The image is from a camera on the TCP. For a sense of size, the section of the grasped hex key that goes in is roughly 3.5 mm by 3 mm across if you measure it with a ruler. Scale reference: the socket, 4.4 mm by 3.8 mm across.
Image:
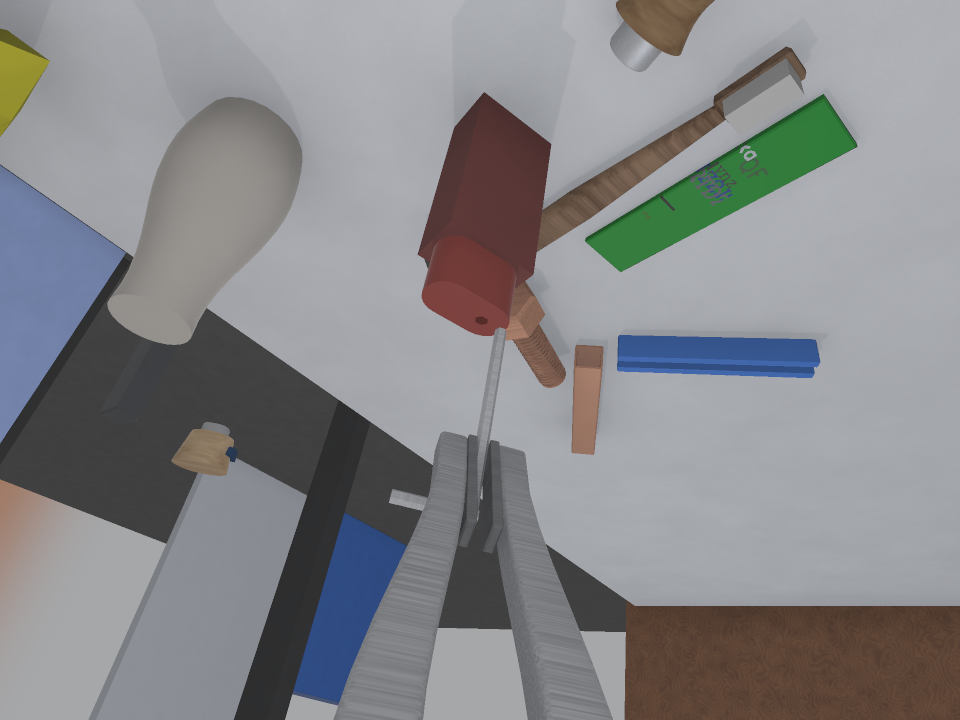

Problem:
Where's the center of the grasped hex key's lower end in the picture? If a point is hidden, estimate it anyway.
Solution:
(500,330)

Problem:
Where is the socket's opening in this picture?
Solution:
(481,320)

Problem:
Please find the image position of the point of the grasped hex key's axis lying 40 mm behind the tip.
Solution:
(480,455)

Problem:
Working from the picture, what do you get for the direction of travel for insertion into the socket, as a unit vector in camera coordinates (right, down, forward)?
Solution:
[0.15, -0.82, 0.56]

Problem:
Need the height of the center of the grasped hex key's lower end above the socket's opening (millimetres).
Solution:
7.4 mm

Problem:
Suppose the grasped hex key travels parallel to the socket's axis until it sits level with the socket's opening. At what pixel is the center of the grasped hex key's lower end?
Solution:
(504,310)

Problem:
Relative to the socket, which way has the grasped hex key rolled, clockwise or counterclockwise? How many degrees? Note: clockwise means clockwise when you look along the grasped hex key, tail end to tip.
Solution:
Unclear from this view: probably between 12° counterclockwise and 46° counterclockwise. A closer look or another angle would help.

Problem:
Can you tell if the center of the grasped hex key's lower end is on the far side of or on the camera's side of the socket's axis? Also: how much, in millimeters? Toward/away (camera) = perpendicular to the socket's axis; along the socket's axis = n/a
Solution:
camera's side, 6.6 mm

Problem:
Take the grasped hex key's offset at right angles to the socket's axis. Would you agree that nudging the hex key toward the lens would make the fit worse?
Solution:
Yes
